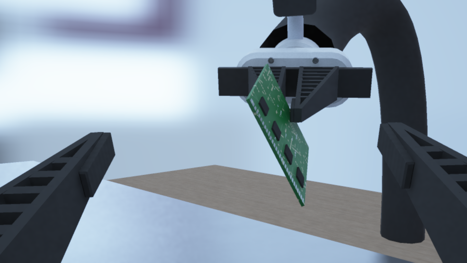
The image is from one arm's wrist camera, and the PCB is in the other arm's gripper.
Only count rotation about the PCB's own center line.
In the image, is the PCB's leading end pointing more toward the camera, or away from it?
Toward
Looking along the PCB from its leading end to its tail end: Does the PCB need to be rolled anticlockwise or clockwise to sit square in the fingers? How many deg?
Clockwise, 26 degrees
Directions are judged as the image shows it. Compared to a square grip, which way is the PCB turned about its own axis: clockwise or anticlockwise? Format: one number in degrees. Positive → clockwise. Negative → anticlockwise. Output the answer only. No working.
-26
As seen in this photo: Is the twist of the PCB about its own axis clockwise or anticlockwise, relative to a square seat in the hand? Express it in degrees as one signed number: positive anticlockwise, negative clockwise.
26
